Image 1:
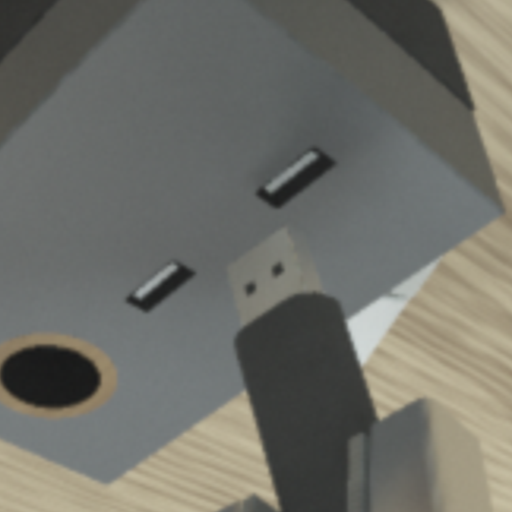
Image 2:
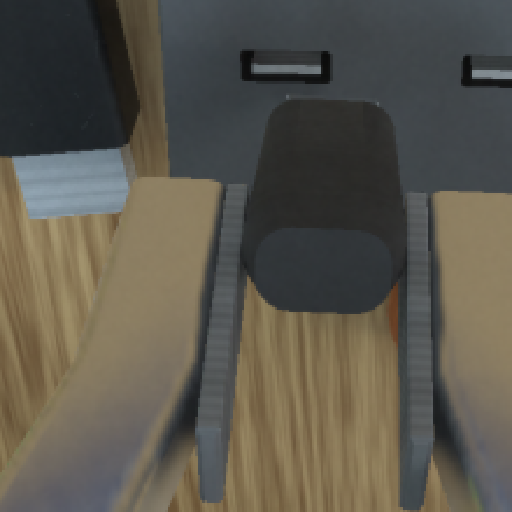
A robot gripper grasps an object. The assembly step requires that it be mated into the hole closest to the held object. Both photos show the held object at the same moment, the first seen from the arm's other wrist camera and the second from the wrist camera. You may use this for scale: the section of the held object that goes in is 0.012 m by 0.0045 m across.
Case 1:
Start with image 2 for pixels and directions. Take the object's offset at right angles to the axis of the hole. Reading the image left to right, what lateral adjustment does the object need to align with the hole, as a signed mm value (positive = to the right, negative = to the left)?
-6.8 mm
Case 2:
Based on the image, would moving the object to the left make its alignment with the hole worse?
No
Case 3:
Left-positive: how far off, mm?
-6.8 mm
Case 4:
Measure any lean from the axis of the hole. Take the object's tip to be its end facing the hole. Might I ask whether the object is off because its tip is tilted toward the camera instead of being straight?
No
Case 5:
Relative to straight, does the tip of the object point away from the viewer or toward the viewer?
away
